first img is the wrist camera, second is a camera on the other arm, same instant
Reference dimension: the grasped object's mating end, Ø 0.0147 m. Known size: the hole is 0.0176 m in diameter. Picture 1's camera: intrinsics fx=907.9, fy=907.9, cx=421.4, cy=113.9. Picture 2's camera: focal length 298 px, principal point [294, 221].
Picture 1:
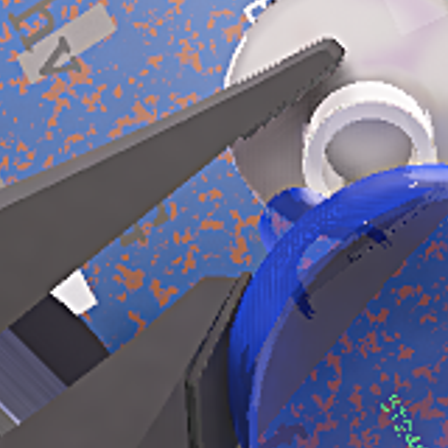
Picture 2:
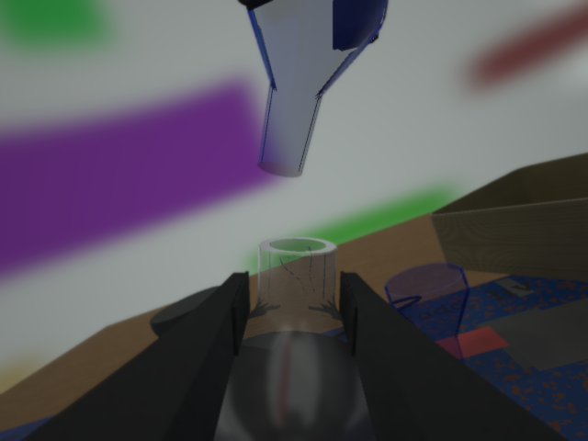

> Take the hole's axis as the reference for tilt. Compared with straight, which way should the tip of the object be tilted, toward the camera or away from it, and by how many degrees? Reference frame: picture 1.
Toward the camera, 3°
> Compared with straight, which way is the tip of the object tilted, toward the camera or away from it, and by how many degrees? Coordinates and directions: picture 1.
Away from the camera, 3°
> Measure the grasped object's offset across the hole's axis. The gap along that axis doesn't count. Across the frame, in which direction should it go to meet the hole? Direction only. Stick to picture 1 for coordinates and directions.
right
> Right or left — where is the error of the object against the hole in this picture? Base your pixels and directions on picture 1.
Left
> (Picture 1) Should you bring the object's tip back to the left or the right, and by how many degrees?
The right, 18°
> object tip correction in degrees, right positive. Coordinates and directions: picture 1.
18
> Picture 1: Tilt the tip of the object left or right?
Right
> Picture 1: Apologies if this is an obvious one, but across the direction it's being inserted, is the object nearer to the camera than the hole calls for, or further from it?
further
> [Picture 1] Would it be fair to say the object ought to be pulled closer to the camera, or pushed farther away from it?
pulled
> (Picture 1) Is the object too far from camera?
Yes
